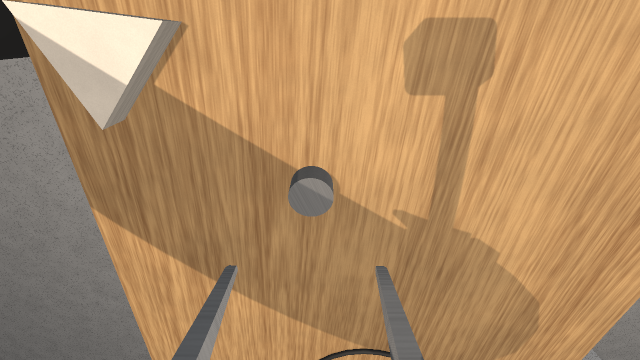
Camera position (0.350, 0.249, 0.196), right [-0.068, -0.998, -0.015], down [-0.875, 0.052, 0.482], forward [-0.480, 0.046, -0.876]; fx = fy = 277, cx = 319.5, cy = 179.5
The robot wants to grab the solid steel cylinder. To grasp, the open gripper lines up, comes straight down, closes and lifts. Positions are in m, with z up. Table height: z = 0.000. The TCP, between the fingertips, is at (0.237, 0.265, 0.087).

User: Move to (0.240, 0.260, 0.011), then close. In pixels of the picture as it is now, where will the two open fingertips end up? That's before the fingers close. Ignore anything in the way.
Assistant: (269, 189) and (366, 190)

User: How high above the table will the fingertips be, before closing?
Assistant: 0.011 m

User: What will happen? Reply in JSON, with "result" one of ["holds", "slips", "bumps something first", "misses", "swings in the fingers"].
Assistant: {"result": "holds"}
